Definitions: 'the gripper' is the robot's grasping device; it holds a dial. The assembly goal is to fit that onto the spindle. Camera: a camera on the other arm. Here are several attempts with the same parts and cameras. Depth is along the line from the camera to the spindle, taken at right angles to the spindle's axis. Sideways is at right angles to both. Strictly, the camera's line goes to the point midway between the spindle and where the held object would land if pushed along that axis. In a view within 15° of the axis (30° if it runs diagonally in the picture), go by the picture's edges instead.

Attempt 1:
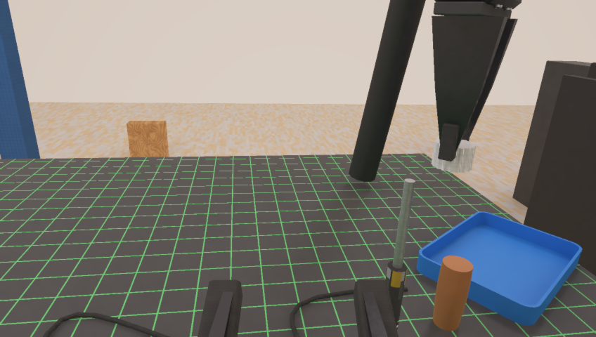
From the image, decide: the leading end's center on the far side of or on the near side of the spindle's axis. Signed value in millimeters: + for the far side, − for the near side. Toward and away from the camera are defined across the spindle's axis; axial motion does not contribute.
+23.7

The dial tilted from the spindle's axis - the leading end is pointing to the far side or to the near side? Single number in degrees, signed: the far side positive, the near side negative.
0

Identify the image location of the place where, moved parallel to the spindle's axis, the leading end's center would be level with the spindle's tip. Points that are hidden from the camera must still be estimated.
[449, 174]

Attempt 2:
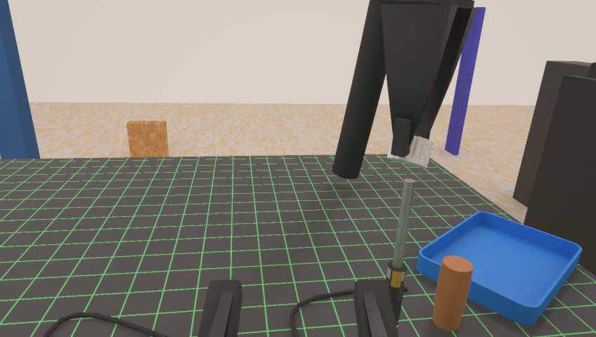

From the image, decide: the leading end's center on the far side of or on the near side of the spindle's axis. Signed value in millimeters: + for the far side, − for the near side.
+1.0

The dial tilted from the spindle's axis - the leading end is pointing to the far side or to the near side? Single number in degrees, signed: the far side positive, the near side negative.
-23

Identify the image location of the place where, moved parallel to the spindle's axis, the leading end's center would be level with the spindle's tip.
[404, 179]

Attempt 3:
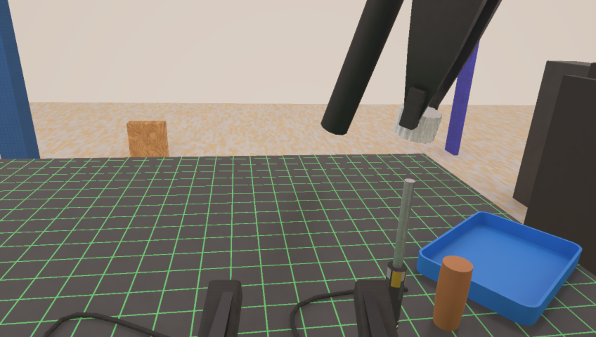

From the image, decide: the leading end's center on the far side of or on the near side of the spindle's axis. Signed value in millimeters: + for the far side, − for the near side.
+1.6

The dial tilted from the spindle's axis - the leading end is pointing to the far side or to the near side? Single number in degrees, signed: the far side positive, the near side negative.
+6

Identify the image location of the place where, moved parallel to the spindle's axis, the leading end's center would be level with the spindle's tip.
[406, 179]
